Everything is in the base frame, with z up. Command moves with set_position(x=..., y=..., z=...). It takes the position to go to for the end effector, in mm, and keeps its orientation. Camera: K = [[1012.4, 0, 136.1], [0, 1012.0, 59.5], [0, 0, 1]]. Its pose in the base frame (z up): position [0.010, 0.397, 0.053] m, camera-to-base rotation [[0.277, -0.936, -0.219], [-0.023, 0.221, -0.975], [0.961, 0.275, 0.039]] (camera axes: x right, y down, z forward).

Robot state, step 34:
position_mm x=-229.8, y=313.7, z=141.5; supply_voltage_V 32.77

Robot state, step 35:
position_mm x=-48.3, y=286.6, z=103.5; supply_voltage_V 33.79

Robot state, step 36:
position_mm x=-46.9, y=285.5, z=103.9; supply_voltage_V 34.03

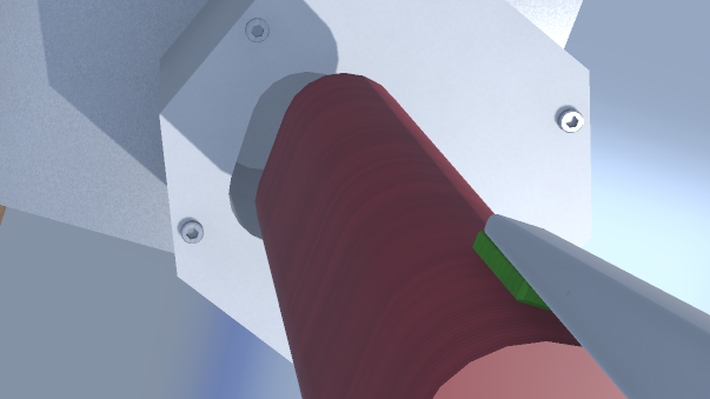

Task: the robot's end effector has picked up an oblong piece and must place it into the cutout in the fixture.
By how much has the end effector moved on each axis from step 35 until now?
x=1.4, y=-1.1, z=0.4
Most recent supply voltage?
34.03 V
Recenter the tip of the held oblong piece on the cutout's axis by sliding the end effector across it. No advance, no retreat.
set_position(x=-52.4, y=285.5, z=101.0)
